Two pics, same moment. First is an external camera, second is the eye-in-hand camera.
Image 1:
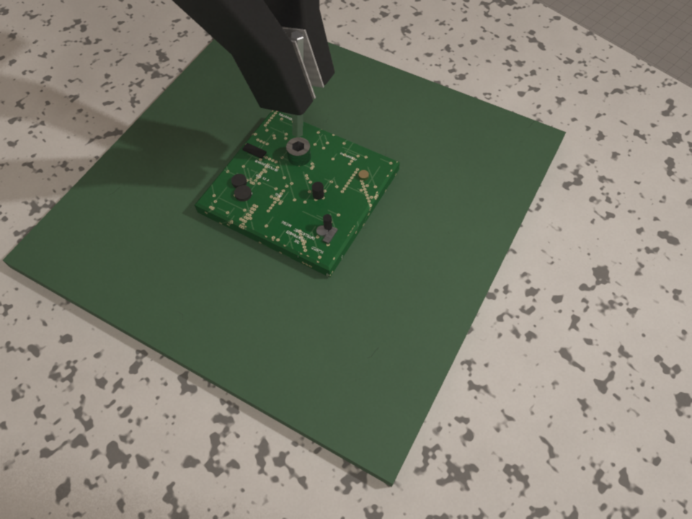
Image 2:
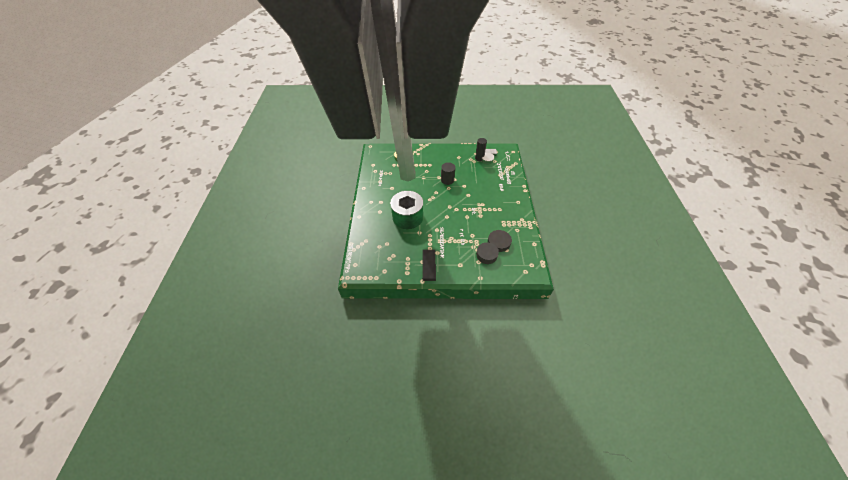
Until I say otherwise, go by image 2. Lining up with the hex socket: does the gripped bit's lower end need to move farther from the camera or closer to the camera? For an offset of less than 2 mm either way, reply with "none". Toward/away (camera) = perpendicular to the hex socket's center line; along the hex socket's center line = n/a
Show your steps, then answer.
Image 2: lower end at x=408, y=176, hex socket at x=406, y=202
Image 1: lower end at x=297, y=133, hex socket at x=298, y=146
Let g be the gap along the axis, d the offset away from image 2's camera, and s the offset to the right in image 2
s ≈ 0.8 mm
In image 2 it looks 6.6 mm out along the axis: 0.69 g + 0.72 d = 6.6
In image 1 it looks 4.6 mm out along the axis: 0.65 g - 0.41 d - 0.64 s = 4.6
Solving: g = 8.5 mm, d = 1.0 mm
=> none
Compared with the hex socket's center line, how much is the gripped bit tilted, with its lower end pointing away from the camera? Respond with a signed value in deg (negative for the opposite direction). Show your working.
If it were straight, the gripped bit would be seen about 48° from end-on
It's seen about 51° from end-on
Its rear end leans 51 - 48 = 3° farther from the camera, so its lower end points closer to the camera
=> -3
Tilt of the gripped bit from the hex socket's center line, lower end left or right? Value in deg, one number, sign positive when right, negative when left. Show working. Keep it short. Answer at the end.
Lower end at x=408, y=176
30 mm back along its center line: x=390, y=57
If it were straight, that would be at x=401, y=60
The difference has a component of 11.2 px left
At about 5.12 px/mm, that's 11.2 / 5.12 = 2.2 mm
Its rear end leans asin(2.2 / 30) = 4° that way, so its lower end points right
=> 4
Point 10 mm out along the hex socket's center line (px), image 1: x=295, y=128
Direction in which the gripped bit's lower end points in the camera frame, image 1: [-0.07, 0.52, 0.85]
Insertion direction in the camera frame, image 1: [0.01, 0.49, 0.87]
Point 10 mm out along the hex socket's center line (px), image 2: x=405, y=175
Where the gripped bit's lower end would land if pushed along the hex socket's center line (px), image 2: x=409, y=199
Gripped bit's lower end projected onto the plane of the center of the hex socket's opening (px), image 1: x=299, y=148
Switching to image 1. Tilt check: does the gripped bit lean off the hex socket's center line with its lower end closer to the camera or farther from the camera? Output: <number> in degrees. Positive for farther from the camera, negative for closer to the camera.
-2
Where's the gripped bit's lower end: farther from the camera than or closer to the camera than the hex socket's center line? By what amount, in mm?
1.2 mm closer
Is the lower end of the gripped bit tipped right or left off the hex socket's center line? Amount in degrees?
5° left
